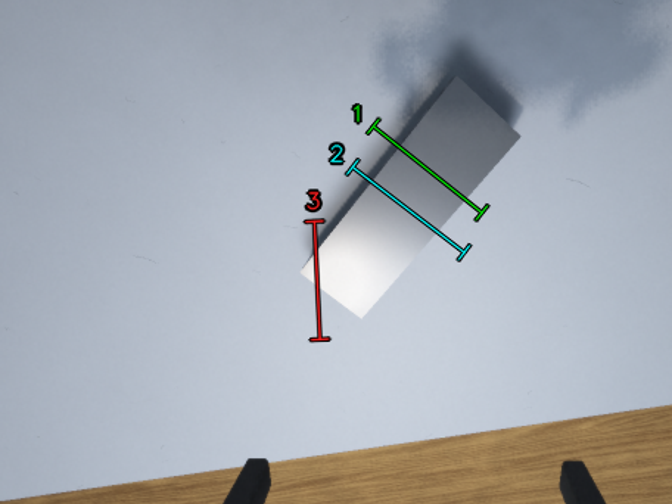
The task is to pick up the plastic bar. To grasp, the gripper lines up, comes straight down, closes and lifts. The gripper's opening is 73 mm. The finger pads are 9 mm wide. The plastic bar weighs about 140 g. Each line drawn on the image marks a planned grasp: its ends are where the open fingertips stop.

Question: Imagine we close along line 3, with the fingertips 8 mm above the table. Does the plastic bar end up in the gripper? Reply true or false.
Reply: false
